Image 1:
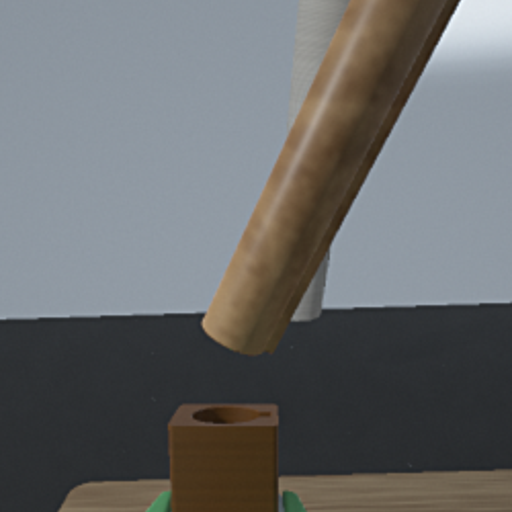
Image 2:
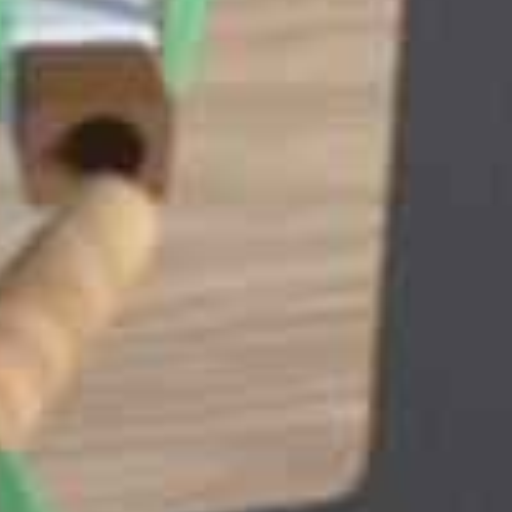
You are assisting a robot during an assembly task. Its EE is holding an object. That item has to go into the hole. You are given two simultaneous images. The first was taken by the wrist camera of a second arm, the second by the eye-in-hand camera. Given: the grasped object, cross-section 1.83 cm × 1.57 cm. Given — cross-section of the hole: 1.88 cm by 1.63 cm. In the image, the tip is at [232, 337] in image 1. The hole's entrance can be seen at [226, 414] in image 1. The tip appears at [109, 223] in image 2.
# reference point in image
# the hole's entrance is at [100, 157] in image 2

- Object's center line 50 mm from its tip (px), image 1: [337, 124]
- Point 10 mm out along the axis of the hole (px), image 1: [225, 373]
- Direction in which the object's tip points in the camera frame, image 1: [-0.44, 0.81, 0.39]
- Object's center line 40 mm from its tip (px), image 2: [26, 330]
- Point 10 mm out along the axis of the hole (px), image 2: [110, 189]
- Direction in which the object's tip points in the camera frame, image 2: [0.34, -0.34, 0.88]
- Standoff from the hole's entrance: 18.4 mm
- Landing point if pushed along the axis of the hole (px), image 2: [89, 161]
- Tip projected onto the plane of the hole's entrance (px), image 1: [233, 413]

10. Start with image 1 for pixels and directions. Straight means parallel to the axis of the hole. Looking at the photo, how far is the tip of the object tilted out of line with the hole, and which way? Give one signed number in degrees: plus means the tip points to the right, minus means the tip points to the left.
-25.1°

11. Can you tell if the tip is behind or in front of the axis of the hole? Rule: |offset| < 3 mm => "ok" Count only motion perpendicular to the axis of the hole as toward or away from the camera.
ok

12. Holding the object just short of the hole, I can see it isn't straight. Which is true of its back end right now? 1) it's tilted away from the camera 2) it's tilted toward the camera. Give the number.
2

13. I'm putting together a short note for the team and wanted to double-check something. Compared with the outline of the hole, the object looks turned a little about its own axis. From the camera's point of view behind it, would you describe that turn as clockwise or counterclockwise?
Counterclockwise

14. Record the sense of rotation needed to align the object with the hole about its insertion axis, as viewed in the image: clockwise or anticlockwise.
clockwise

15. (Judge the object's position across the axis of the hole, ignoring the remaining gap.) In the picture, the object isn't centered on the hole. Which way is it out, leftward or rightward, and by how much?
Rightward, 1.7 mm

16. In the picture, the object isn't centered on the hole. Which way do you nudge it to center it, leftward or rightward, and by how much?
Leftward, 1.7 mm
